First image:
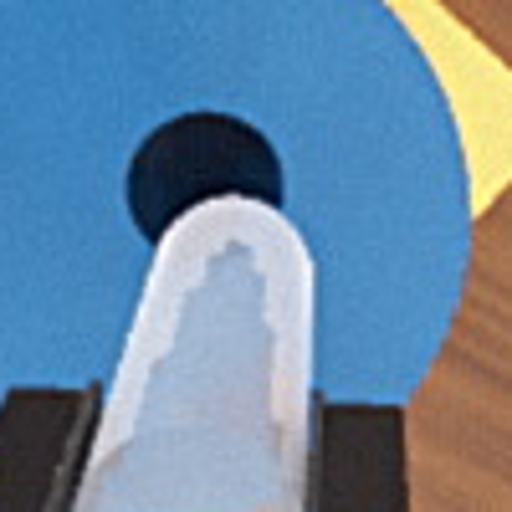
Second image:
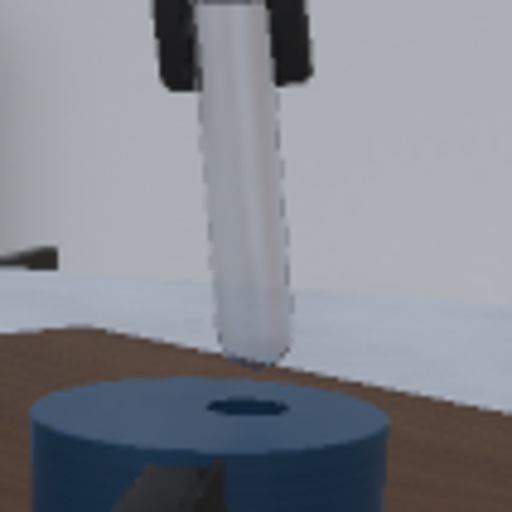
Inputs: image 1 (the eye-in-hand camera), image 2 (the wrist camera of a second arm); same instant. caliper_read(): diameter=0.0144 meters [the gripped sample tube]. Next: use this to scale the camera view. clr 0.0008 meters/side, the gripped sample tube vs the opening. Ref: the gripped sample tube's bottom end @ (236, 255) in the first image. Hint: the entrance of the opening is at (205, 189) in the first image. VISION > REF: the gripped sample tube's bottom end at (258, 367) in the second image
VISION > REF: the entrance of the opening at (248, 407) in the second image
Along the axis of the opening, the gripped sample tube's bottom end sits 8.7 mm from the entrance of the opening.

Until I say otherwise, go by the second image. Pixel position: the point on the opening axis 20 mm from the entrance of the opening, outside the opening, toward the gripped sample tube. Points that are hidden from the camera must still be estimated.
(250, 303)

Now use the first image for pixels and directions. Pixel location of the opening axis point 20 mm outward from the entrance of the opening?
(217, 251)

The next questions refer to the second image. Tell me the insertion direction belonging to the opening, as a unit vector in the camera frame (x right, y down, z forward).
[-0.07, 0.96, 0.25]

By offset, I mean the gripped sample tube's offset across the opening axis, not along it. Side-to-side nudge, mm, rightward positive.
-2 mm

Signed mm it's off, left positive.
-2 mm

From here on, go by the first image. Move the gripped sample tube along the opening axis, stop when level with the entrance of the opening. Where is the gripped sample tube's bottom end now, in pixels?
(230, 229)

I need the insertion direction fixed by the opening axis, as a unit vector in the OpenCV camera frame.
[-0.08, -0.39, 0.92]

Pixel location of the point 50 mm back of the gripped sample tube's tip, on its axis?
(204, 439)

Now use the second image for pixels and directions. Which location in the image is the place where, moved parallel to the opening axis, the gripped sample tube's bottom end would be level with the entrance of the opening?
(256, 412)

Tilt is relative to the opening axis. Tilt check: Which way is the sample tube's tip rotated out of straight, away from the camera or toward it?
The tip is rotated 4.5° toward the camera.

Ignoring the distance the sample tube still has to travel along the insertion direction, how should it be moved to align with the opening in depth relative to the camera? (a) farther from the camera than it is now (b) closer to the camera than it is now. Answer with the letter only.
a

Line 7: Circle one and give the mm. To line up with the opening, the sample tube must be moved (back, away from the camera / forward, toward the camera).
Back, away from the camera, 5 mm

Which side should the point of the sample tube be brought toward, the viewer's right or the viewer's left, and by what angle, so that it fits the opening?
The viewer's left, 5.8°

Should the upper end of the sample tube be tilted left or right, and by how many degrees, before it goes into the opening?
Right, 5.8 degrees
